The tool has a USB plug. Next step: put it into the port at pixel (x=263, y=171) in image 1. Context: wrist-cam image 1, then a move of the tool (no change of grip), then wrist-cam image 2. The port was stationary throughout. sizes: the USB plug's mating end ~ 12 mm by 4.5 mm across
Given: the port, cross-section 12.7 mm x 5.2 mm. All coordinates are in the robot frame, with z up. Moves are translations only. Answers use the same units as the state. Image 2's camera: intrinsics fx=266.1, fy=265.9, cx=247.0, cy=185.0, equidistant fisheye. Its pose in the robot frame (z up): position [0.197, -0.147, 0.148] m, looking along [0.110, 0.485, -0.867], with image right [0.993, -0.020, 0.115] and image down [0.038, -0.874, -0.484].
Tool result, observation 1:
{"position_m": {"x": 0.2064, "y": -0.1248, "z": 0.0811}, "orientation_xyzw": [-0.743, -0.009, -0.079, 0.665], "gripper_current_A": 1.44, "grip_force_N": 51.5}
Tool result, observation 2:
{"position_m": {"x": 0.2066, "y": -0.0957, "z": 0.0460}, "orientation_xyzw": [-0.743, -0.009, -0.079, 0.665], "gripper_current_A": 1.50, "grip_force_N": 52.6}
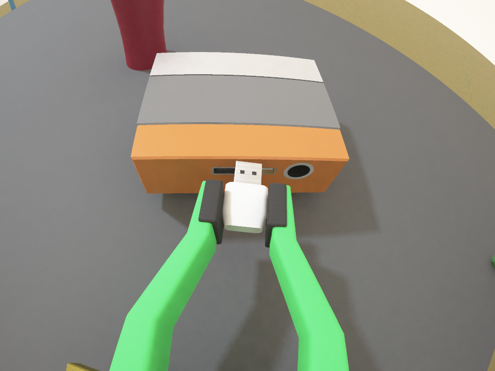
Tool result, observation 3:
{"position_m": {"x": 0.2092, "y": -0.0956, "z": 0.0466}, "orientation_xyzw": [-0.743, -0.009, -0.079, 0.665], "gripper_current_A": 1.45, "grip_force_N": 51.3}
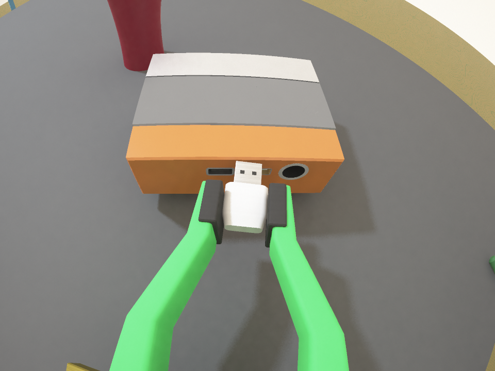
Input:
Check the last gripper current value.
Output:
1.45 A
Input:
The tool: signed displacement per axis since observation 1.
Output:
{"x": 0.0028, "y": 0.0292, "z": -0.0345}
